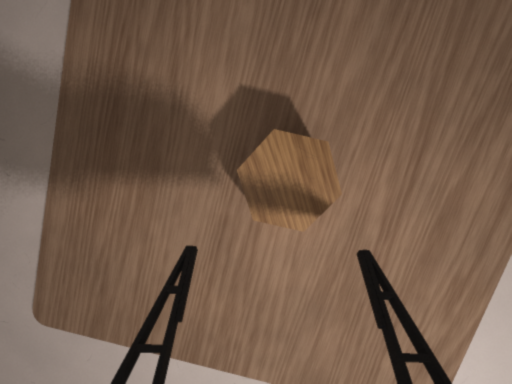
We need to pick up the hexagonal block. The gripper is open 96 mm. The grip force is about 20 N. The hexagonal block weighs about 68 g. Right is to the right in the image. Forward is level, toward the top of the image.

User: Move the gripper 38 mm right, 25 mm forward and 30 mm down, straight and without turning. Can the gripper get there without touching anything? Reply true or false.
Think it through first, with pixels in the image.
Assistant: Path of the gripper's tip: (276, 249) to (327, 199)
Height above the table: 54 mm to 24 mm
After 44 mm, a finger hits the hexagonal block at (249, 205).
Answer: false
